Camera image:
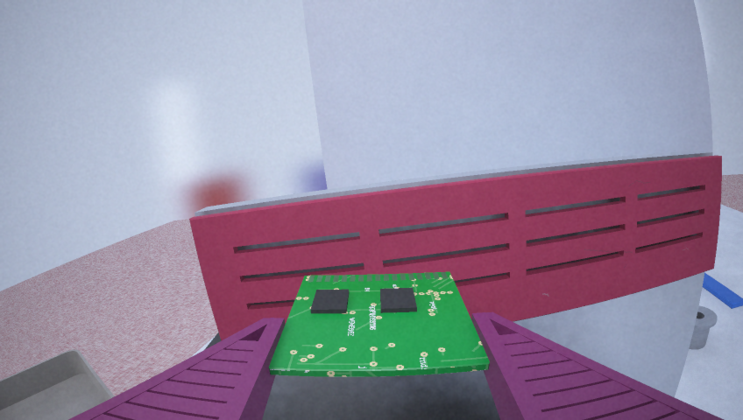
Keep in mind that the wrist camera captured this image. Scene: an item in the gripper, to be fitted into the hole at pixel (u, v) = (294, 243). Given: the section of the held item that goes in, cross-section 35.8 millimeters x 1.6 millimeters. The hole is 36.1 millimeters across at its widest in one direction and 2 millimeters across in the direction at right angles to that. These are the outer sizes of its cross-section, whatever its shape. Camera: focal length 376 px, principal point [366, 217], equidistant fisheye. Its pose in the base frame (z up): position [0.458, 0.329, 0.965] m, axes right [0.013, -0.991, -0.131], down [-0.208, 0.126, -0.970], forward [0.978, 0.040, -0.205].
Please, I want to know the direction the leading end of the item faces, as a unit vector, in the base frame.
[1.00, -0.01, 0.07]
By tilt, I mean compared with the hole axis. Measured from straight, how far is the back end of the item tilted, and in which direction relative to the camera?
4°, away from the camera
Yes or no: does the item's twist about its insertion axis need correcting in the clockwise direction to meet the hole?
No
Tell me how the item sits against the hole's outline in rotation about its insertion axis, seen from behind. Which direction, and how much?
Clockwise, 6 degrees
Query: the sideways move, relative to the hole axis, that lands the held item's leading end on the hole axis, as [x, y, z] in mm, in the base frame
[0.0, 21.6, 8.1]
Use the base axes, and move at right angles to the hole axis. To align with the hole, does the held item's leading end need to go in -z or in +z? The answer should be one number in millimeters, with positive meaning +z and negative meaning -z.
8.1
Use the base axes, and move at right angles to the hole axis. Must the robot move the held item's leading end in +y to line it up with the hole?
yes
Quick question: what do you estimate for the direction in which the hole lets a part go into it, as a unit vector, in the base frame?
[1.00, 0.00, 0.00]
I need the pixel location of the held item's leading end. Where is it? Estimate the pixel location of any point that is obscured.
[377, 276]
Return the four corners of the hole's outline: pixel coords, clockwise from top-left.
[233, 247], [359, 231], [360, 239], [234, 253]
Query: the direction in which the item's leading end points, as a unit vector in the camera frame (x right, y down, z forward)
[0.02, -0.27, 0.96]
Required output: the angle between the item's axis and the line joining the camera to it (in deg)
25°
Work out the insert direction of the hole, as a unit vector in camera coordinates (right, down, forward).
[0.01, -0.21, 0.98]
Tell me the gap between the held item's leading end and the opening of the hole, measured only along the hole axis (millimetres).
10.9 mm
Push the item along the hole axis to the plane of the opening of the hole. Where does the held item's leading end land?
[376, 262]
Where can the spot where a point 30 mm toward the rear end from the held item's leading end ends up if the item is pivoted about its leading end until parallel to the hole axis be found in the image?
[379, 339]
